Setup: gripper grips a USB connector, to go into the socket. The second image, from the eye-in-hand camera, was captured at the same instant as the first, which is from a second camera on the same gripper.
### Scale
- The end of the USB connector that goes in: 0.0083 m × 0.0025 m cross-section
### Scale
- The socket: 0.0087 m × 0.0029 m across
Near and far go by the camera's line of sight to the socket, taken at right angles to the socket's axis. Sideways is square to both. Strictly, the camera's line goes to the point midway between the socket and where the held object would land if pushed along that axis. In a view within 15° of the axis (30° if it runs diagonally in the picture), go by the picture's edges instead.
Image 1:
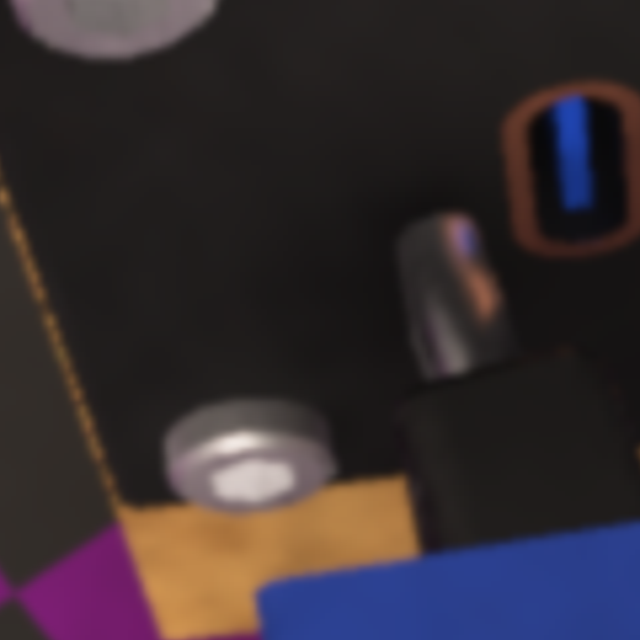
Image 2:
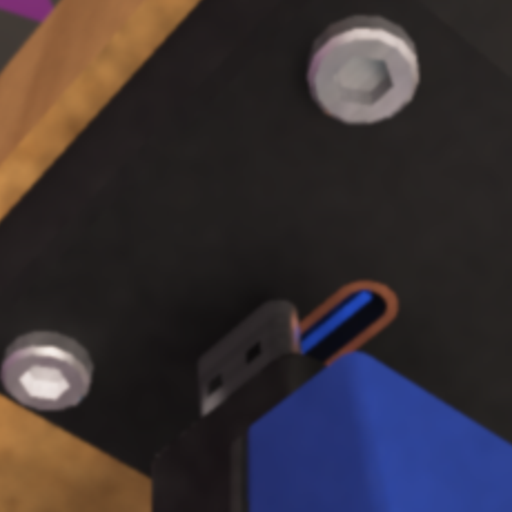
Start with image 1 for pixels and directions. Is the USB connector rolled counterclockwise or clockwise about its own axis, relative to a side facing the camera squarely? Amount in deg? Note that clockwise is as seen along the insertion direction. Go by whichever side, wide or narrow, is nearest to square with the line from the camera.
5 deg clockwise

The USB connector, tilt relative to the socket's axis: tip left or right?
Left

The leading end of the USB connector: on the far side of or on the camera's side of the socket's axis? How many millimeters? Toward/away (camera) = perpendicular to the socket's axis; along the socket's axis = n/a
2.9 mm to the far side

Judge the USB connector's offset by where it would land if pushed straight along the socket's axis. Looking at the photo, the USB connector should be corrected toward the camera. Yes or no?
Yes
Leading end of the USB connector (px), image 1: (440, 276)
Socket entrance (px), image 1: (578, 172)
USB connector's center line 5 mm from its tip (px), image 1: (486, 407)
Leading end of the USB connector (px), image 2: (245, 336)
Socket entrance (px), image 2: (332, 332)
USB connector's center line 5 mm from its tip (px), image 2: (251, 398)
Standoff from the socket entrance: 1.2 mm
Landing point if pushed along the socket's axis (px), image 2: (246, 323)
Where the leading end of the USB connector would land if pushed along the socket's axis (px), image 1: (434, 245)
